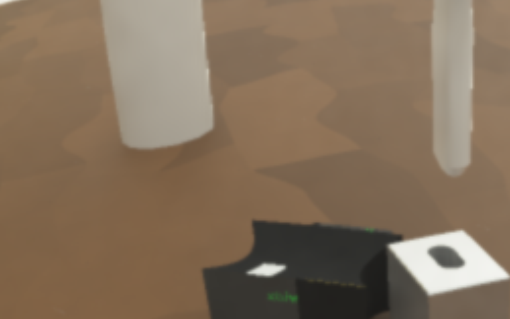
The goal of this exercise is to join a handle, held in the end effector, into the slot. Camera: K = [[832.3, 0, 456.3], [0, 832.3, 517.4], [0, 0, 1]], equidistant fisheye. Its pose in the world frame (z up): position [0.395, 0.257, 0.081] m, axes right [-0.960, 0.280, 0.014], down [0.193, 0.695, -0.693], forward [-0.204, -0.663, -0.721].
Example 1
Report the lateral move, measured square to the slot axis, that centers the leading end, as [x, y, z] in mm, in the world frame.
[0.3, -3.3, 0.0]
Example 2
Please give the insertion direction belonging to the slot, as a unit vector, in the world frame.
[0.00, 0.00, -1.00]
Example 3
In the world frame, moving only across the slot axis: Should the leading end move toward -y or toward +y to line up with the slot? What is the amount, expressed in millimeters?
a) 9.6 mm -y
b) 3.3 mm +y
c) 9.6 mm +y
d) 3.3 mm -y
d
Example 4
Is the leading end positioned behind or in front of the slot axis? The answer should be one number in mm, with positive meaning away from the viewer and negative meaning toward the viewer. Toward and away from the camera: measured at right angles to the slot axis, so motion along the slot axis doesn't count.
-3.1
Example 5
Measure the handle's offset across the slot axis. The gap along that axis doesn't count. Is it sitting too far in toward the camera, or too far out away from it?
Too far in toward the camera
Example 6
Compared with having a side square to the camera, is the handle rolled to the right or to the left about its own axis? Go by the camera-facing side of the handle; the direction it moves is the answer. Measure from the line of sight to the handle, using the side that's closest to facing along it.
Right
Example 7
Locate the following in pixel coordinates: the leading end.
[451, 169]
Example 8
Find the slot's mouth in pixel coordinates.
[446, 256]
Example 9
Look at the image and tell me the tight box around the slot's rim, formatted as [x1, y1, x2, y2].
[427, 245, 465, 269]
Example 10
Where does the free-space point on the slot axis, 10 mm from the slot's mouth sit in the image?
[446, 227]
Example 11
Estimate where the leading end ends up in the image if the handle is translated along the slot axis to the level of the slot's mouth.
[450, 261]
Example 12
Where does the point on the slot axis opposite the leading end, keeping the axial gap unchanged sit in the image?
[447, 165]
